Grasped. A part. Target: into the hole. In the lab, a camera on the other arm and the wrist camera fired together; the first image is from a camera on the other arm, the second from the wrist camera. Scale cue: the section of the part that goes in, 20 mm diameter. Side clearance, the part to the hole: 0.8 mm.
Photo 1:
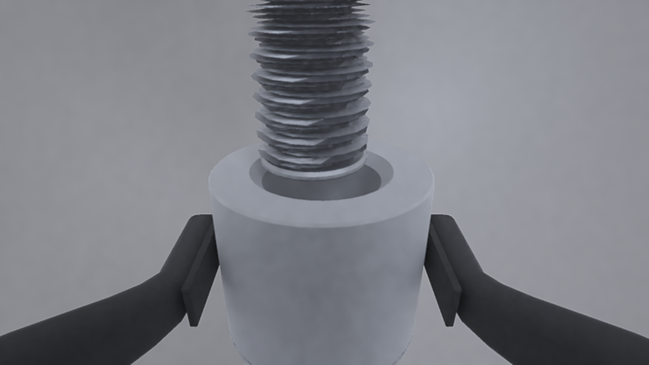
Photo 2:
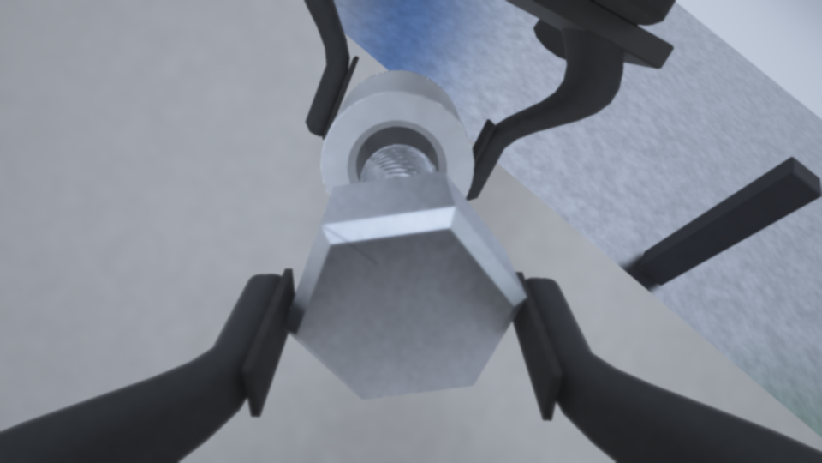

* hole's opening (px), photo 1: [321, 167]
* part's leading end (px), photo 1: [313, 159]
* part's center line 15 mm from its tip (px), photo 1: [312, 75]
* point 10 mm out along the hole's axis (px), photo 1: [321, 112]
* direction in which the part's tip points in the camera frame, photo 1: [0.01, 0.89, 0.46]
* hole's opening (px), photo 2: [397, 170]
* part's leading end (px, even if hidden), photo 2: [399, 180]
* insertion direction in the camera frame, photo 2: [-0.01, -0.46, 0.89]
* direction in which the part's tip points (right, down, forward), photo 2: [-0.03, -0.44, 0.90]
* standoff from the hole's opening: 0.8 mm
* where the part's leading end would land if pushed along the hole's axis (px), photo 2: [399, 179]
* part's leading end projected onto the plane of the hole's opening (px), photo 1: [313, 163]
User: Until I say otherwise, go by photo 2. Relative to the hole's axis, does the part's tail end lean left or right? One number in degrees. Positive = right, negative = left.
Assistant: 1
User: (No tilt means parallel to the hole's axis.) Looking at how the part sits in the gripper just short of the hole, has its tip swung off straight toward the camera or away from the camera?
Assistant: Its tip has swung 2° away from the camera.
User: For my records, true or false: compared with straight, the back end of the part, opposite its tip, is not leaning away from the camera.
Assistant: True
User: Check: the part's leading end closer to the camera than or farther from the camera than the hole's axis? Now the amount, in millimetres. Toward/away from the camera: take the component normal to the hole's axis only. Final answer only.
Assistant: 2.4 mm farther
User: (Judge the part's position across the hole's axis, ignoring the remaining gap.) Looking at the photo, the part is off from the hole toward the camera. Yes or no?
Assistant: No
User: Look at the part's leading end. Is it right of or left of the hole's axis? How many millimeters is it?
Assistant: 0.5 mm right
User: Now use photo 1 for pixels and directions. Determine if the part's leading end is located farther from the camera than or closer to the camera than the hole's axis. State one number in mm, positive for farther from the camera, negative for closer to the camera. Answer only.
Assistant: 2.1
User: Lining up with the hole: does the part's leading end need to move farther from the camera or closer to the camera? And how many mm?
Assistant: 2.1 mm closer
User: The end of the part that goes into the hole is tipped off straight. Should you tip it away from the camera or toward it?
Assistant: toward
